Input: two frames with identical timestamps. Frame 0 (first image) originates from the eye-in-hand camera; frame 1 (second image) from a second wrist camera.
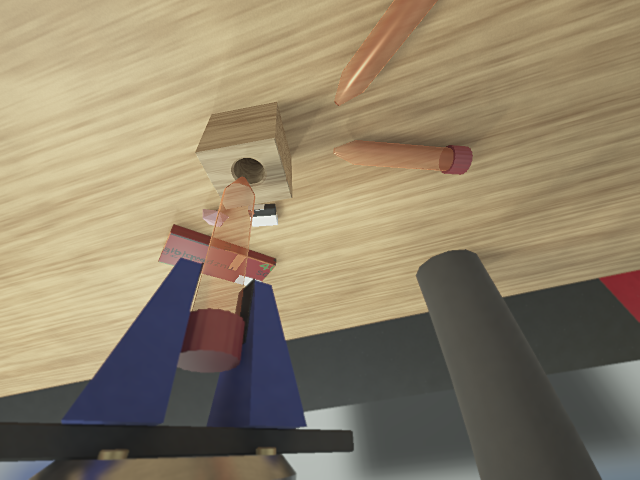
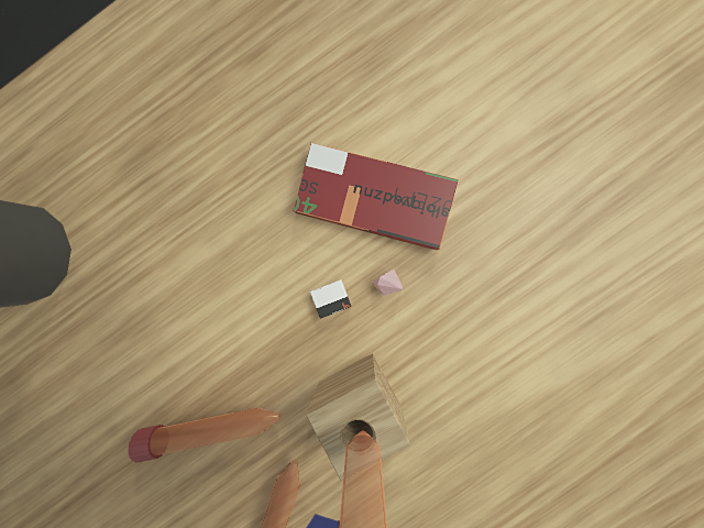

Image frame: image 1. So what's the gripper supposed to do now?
Move the held workpiece 2.7 mm right and 3.2 mm towards the camera. Then guide it straight in.
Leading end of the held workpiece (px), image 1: [242, 179]
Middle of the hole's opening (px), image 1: [249, 172]
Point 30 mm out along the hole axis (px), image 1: [243, 209]
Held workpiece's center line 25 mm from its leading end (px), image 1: [236, 210]
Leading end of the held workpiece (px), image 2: [362, 434]
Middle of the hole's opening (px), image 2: [357, 437]
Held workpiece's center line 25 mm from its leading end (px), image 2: [363, 468]
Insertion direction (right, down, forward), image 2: [0.04, 0.01, 1.00]
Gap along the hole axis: 3.3 mm
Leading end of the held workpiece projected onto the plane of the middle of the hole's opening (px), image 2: [362, 431]
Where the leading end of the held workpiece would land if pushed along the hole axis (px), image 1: [243, 176]
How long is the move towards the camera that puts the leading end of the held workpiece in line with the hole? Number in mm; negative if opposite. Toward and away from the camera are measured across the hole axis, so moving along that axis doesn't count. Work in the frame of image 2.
-3.3
